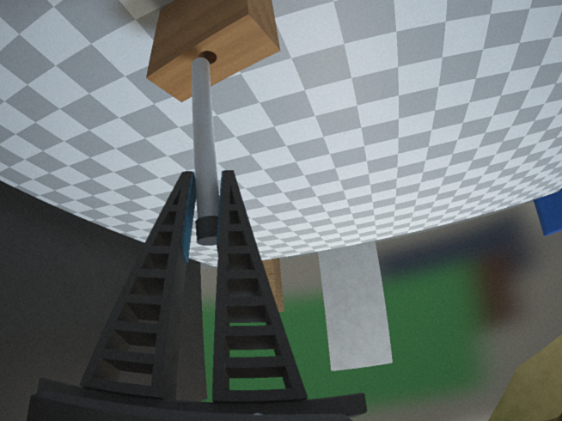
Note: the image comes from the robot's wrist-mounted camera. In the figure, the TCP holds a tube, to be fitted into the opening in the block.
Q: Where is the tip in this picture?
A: [200, 63]
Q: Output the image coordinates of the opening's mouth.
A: [207, 57]
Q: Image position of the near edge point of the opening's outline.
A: [207, 50]
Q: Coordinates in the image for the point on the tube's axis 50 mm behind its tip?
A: [203, 139]
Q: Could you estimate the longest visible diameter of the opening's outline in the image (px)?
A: 19 px
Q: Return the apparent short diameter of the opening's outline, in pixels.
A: 14 px
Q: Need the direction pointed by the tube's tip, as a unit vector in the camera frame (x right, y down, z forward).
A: [-0.14, -0.87, 0.48]
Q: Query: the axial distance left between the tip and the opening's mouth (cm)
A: 0.70 cm
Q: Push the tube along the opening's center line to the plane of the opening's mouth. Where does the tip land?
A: [200, 54]
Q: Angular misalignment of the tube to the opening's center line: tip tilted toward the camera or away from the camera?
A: Away
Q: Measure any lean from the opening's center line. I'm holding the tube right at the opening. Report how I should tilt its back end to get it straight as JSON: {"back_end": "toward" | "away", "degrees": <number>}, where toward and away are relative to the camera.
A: {"back_end": "away", "degrees": 2}
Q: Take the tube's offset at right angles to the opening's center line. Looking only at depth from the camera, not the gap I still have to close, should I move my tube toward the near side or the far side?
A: Toward the far side.
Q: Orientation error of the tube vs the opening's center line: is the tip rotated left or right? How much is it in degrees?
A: Left, 3 degrees
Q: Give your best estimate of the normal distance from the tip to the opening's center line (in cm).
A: 0.44 cm
